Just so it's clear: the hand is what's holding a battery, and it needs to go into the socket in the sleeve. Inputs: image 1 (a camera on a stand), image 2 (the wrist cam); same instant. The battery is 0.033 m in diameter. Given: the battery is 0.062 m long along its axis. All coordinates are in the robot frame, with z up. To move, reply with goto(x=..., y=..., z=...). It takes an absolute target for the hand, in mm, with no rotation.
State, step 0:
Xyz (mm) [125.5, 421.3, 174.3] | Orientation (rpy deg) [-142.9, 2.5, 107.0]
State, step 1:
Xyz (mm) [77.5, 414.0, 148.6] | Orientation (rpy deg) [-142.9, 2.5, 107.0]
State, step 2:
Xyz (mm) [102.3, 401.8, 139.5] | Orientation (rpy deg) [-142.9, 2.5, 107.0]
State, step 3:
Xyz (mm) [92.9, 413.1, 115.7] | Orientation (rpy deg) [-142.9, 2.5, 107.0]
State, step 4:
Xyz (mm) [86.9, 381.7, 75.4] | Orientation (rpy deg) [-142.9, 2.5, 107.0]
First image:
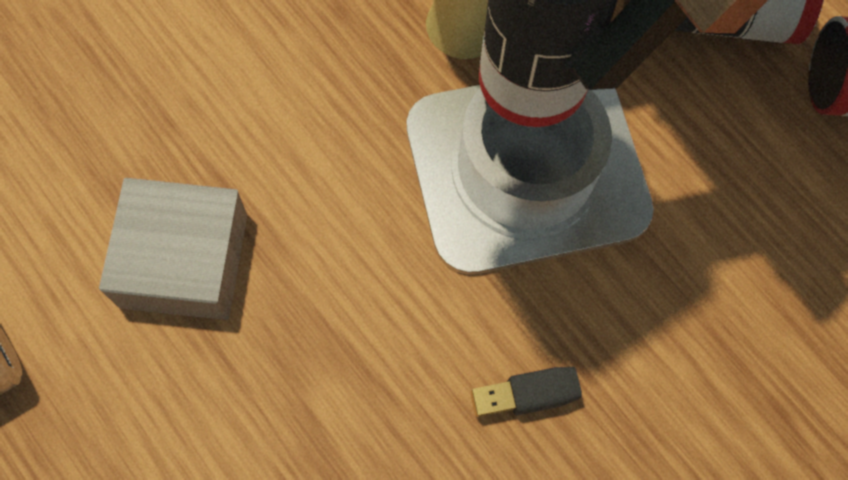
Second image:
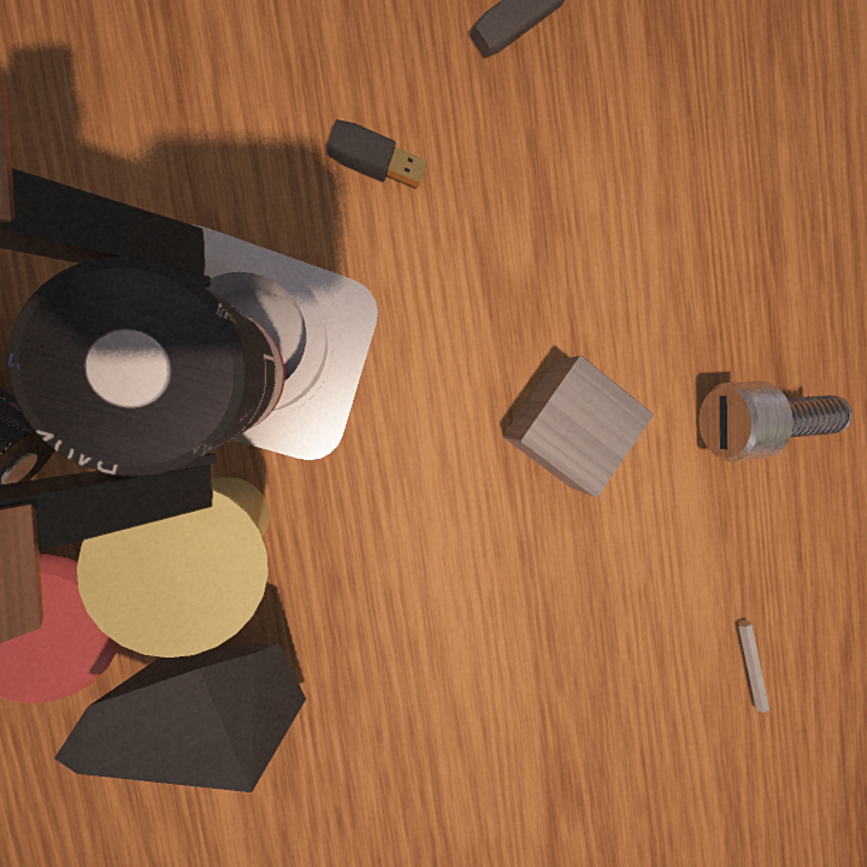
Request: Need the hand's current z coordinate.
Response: 75.4
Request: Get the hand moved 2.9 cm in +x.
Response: goto(x=115.9, y=381.7, z=75.4)
